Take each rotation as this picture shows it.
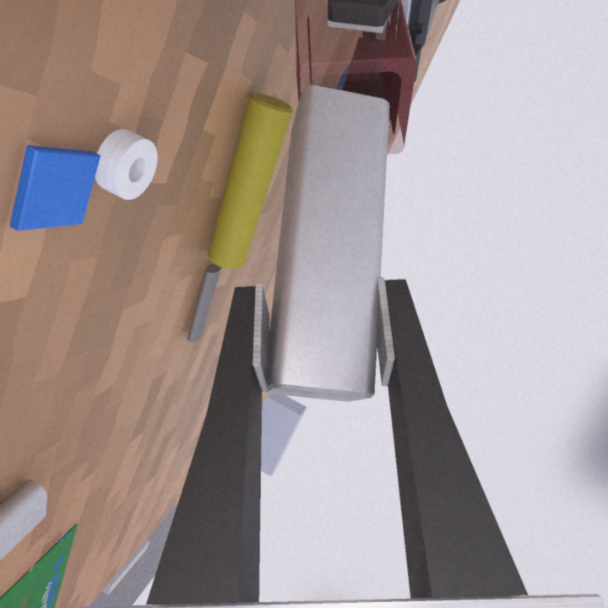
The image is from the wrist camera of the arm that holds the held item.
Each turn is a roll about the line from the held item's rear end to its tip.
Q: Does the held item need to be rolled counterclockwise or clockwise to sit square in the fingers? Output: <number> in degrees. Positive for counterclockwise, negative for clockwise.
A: 13
